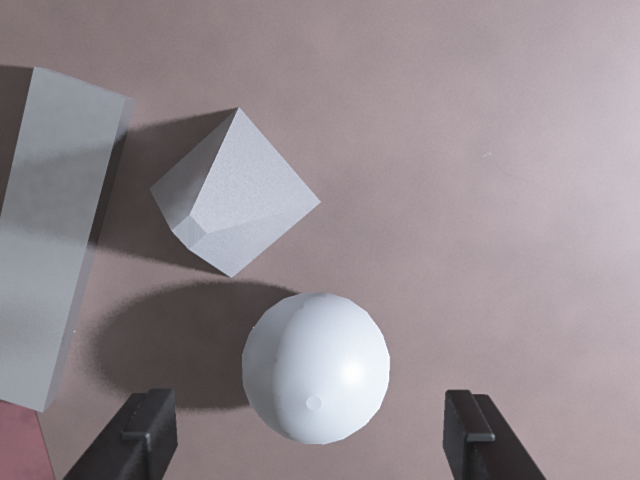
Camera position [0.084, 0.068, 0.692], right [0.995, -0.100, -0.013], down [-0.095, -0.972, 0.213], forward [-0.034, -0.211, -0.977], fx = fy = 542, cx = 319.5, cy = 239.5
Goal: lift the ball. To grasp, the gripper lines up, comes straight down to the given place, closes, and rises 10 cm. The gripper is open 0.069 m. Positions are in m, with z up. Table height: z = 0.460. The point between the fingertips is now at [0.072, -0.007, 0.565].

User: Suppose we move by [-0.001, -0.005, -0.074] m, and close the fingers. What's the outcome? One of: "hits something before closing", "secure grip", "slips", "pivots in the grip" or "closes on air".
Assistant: secure grip

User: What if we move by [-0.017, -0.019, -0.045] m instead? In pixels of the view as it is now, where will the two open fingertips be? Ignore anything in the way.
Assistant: [173, 402] and [371, 403]

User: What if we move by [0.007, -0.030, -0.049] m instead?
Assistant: [245, 418] and [437, 419]

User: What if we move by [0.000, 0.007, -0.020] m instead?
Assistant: [191, 360] and [427, 360]
